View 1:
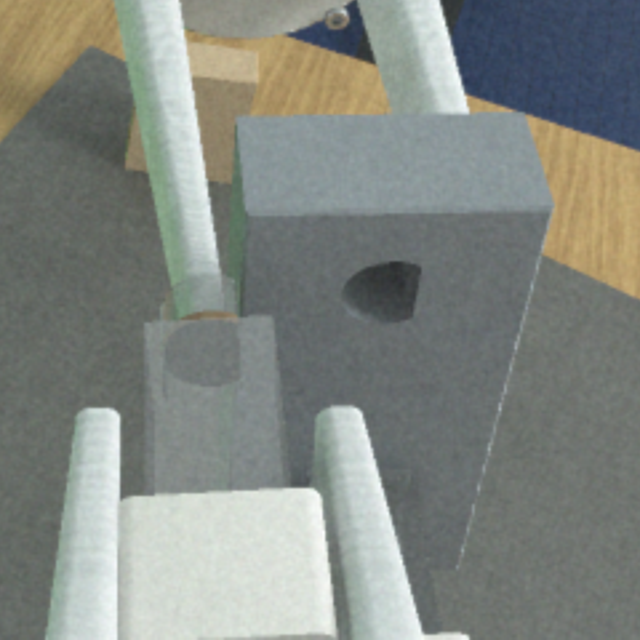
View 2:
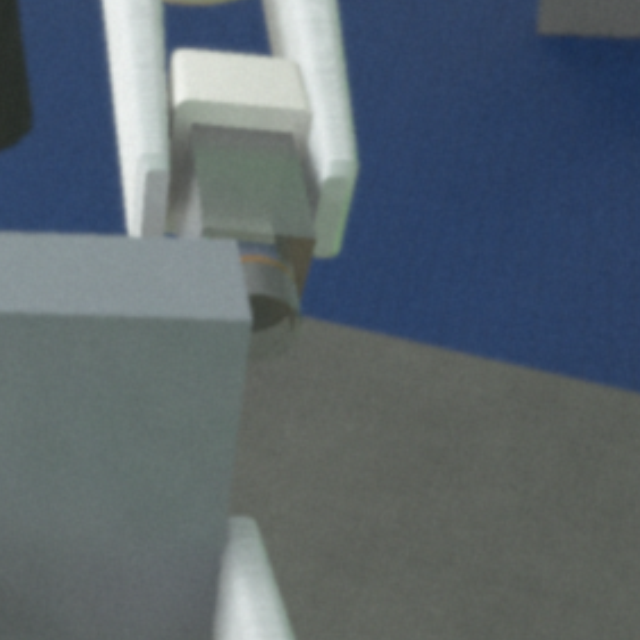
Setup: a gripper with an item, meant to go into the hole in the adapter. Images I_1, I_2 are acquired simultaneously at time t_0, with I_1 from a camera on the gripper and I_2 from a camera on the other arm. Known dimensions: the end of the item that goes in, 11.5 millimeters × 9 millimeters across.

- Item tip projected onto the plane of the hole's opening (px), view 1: (208, 294)
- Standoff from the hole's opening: 1.8 mm
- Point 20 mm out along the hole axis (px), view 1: (417, 437)
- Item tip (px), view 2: (255, 328)
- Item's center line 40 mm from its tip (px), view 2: (228, 152)
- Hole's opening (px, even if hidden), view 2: (75, 334)
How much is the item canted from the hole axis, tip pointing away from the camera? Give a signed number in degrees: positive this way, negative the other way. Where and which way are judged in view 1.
4
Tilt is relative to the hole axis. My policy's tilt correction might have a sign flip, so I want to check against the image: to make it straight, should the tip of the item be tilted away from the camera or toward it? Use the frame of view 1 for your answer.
The tip should be tilted toward the camera.
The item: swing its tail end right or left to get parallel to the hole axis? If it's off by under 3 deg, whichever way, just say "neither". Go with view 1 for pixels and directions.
neither
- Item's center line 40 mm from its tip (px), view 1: (226, 618)
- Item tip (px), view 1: (208, 306)
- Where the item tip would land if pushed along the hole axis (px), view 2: (256, 337)
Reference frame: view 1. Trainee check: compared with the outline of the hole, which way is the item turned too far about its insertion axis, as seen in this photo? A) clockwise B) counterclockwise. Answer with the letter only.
B
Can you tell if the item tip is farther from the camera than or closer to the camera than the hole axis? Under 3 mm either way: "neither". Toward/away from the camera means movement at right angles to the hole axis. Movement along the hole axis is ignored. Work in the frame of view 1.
Closer
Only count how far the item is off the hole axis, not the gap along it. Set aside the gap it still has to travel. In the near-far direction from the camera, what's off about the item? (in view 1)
It's too near the camera.
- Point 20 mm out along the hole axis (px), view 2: (76, 244)
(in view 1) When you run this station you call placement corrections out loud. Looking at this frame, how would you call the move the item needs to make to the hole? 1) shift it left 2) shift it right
2
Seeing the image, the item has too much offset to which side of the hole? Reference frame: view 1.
The left
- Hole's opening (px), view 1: (389, 293)
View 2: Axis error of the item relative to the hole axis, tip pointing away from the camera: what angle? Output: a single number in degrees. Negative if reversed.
4
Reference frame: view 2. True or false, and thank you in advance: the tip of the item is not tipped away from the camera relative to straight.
False
